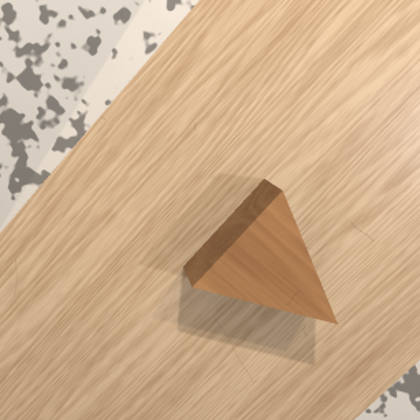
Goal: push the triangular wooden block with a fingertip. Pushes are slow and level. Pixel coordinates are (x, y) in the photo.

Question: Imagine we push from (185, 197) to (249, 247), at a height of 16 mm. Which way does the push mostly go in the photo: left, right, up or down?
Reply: right

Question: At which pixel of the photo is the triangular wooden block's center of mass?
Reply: (262, 258)

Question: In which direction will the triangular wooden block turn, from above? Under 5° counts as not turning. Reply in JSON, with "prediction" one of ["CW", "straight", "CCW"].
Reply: {"prediction": "straight"}
